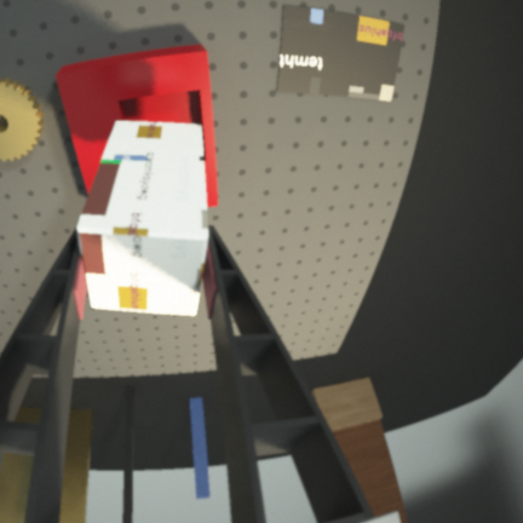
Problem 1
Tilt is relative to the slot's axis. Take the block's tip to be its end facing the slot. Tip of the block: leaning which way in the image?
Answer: Right
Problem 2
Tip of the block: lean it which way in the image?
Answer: Left
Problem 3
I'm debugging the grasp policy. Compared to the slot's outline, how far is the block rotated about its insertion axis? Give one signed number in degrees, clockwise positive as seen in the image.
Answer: 8.8°
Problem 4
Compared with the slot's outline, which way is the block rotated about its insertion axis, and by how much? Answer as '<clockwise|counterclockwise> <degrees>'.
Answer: clockwise 8.8
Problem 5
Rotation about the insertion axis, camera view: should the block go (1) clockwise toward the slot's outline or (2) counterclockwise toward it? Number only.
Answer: 2
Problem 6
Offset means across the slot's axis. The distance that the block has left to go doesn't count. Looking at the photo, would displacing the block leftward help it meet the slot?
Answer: No
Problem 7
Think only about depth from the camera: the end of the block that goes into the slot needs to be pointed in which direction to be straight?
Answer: Away from the camera
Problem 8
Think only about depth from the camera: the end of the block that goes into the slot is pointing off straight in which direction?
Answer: Toward the camera
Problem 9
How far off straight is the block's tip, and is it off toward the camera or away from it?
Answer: 1.6°, toward the camera
